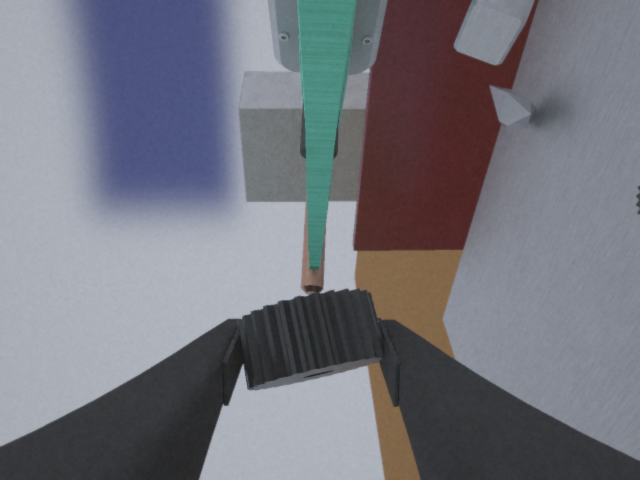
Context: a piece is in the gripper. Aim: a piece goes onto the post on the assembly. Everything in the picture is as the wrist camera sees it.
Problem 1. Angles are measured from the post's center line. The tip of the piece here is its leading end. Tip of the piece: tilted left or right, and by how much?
Left by 15.1°
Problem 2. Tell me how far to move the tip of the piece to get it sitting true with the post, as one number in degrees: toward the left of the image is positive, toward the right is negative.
-15.1°
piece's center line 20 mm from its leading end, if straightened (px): (301, 372)
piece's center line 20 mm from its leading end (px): (318, 371)
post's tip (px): (311, 293)
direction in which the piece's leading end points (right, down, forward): [-0.22, -0.92, 0.32]
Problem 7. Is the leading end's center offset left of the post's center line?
yes
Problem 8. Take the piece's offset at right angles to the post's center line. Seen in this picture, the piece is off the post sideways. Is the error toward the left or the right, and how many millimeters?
Toward the left, 2.1 mm
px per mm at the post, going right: 2.9
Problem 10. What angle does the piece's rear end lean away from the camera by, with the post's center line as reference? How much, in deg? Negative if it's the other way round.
2.0
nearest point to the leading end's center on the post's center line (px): (310, 313)
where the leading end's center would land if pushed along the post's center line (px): (305, 289)
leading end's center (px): (304, 310)
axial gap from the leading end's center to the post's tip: 7.1 mm
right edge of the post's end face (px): (318, 293)
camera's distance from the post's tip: 16.5 cm
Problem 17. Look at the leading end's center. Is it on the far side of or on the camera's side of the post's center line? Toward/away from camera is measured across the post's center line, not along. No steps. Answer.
camera's side
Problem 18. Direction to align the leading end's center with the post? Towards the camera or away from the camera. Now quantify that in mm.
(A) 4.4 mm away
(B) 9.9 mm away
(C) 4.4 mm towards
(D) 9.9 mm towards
A
